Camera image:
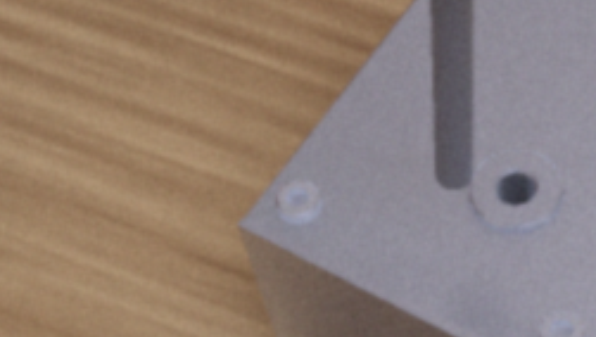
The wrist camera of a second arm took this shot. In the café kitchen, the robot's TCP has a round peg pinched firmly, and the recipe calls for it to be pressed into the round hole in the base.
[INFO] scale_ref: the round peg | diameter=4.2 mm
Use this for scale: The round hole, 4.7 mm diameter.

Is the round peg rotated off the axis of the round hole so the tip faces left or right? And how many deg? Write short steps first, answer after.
Tip at (453, 176)
20 mm back along its center line: (452, 69)
If it were straight, that would be at (436, 64)
The difference has a component of 15.2 px right
At about 9.92 px/mm, that's 15.2 / 9.92 = 1.5 mm
Its tail end leans asin(1.5 / 20) = 4° that way, so its tip points left
Answer: 4° left

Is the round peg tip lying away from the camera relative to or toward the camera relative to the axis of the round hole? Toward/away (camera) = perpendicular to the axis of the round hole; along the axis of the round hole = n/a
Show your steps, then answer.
Tip at (453, 176), round hole at (515, 186)
Gap along the axis ≈ 12.5 mm
Pushed straight in, it lands at (463, 237)
Its miss has a component of 43.3 px toward the camera
Scale that way ≈ 7.15 px/mm
Offset = 43.3 / 7.15 = 6.1 mm
Answer: Toward

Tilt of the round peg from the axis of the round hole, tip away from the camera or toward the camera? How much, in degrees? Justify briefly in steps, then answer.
If it were straight, the round peg would be seen about 35° from end-on
It's seen about 32° from end-on
Its tail end leans 35 - 32 = 3° toward the camera, so its tip points away from the camera
Answer: 3° away

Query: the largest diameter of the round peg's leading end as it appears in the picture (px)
30

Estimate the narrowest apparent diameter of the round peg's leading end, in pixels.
25

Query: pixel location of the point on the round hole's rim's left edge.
(496, 189)

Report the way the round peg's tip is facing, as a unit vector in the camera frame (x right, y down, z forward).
[-0.04, 0.42, 0.90]
